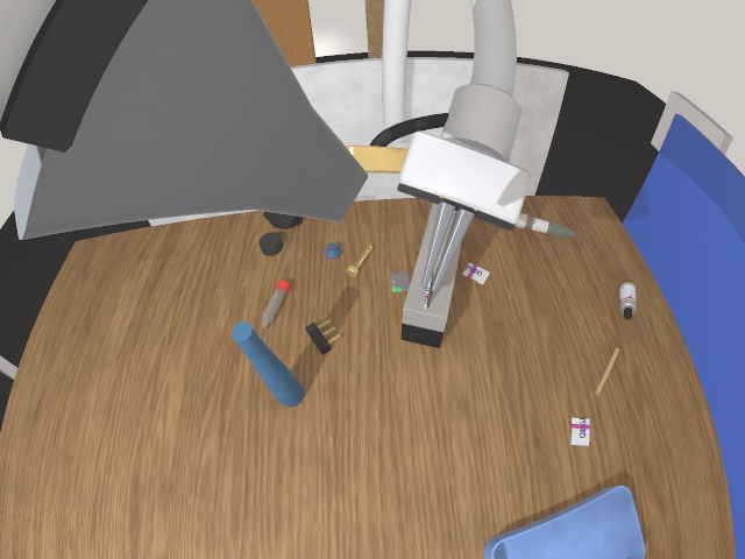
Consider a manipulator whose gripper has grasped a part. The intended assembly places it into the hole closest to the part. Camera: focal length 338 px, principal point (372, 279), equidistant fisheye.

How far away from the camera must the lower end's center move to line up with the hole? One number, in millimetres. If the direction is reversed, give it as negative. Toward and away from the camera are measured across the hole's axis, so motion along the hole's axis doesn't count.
4
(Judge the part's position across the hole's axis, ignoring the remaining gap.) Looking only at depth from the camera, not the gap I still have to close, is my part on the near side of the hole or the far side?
It's on the near side.
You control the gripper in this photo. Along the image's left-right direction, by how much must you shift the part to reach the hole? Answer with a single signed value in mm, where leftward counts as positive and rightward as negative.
-2 mm
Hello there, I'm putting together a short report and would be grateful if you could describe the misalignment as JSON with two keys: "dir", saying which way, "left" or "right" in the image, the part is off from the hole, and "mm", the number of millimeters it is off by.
{"dir": "left", "mm": 2}
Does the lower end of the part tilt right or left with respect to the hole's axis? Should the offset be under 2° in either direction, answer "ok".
ok
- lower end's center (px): (427, 299)
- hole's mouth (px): (430, 297)
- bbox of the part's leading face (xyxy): [424, 289, 431, 309]
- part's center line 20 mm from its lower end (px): (429, 287)
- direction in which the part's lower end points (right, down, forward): [0.05, 0.61, 0.79]
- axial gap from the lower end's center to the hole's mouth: 2 mm
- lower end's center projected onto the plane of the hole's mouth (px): (427, 300)
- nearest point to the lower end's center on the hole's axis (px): (430, 296)
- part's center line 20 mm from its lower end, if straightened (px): (429, 287)
